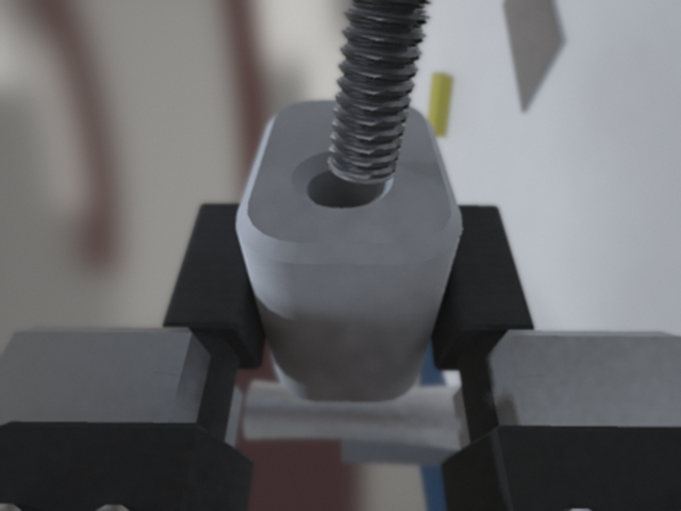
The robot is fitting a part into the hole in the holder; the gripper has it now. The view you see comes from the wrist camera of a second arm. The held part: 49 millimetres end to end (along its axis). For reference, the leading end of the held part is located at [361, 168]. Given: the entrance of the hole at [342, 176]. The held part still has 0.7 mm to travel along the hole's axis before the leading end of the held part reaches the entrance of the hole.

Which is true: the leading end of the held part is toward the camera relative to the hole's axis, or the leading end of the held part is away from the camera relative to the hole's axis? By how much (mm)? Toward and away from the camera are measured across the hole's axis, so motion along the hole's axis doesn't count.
0.6 mm away
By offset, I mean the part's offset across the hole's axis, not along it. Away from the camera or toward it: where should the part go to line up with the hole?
Toward it
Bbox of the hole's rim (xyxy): [305, 157, 378, 198]
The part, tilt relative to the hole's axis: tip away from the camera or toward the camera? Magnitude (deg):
5° toward
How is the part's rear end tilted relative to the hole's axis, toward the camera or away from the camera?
Away
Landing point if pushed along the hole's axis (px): [361, 173]
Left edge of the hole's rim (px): [305, 176]
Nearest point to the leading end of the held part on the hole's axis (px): [342, 171]
